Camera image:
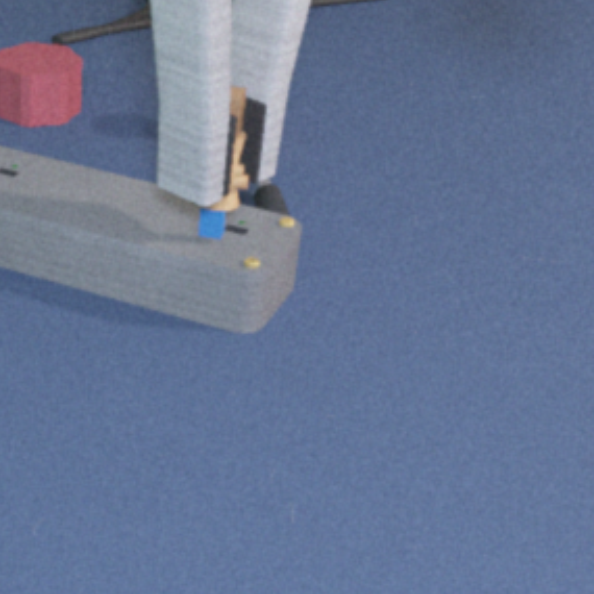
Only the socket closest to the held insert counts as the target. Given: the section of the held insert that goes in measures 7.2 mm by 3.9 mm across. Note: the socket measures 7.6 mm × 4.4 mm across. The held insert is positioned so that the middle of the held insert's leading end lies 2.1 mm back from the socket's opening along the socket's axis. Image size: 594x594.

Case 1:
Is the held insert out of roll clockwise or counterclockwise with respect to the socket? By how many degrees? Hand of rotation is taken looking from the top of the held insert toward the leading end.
Unclear from this view: probably between 4° counterclockwise and 47° counterclockwise. A closer look or another angle would help.

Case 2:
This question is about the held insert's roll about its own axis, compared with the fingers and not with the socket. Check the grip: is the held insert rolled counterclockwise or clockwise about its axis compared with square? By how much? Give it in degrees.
Unclear from this view: somewhere between 22° counterclockwise and 64° counterclockwise. I'd look again from closer, or from another side.

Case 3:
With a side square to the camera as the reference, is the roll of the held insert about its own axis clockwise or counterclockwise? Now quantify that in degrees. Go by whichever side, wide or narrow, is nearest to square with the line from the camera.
Unclear from this view: somewhere between 21° clockwise and 21° counterclockwise. I'd look again from closer, or from another side.

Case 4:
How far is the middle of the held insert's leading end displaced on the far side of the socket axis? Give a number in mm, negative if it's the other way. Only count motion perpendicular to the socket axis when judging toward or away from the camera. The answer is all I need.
-8.7
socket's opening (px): (235, 229)
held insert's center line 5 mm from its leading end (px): (212, 220)
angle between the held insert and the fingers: 1°
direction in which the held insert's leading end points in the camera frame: [0.00, 0.79, 0.61]
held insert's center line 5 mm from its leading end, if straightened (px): (212, 220)
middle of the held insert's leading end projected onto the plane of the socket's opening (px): (210, 240)
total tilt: 1°
